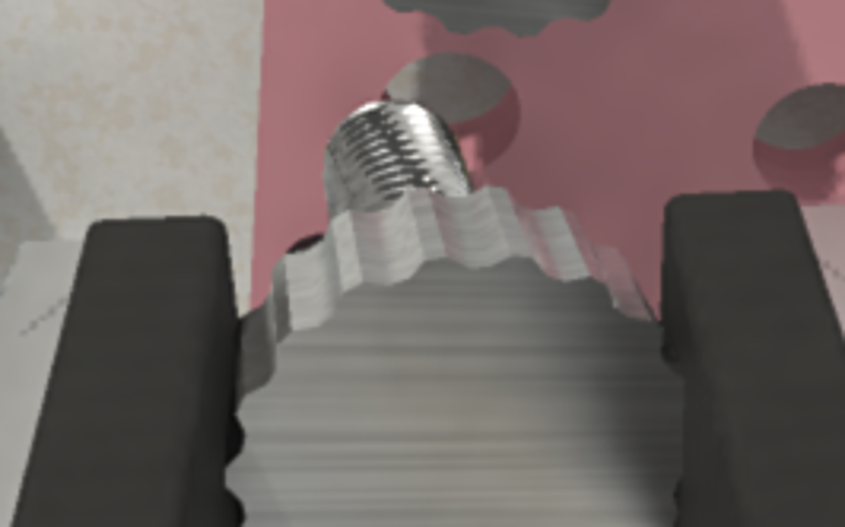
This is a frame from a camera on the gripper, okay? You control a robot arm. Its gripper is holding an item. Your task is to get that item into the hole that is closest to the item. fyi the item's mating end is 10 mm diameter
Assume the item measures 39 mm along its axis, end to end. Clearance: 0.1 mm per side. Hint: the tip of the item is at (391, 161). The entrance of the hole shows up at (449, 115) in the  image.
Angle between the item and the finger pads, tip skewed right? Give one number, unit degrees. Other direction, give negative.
-6
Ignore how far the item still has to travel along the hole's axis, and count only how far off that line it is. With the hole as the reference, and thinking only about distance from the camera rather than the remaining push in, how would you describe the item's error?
Further from the camera than the target
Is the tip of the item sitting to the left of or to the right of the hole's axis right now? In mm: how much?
4.2 mm left
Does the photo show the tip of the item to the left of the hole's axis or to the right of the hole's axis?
left
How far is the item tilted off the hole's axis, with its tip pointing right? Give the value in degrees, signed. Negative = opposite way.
-6
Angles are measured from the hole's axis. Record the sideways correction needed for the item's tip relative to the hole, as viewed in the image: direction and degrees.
Right, 6°
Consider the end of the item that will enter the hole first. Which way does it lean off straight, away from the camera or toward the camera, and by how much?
Away from the camera, 8°
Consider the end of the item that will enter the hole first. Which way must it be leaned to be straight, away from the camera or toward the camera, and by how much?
Toward the camera, 8°
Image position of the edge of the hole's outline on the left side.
(378, 116)
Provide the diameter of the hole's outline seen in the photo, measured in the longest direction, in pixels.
142
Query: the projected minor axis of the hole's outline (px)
122
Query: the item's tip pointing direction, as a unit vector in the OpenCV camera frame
[-0.20, -0.41, 0.89]
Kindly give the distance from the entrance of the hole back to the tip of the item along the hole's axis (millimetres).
3.8
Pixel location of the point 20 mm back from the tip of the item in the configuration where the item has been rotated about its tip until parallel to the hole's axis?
(390, 335)
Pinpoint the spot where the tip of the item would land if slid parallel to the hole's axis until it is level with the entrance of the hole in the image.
(391, 133)
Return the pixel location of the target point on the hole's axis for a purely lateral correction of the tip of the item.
(451, 142)
